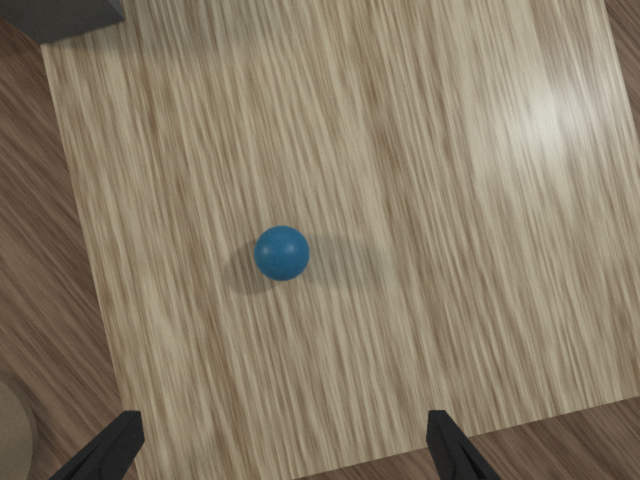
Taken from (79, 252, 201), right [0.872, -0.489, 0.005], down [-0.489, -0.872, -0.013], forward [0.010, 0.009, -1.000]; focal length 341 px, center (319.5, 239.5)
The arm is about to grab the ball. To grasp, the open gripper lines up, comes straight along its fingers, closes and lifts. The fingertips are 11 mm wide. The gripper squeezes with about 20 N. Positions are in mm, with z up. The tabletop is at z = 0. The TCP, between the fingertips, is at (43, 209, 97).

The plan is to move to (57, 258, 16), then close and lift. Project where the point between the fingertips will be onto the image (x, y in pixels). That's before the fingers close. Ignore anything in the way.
(277, 254)

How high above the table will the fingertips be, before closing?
16 mm

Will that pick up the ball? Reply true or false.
true
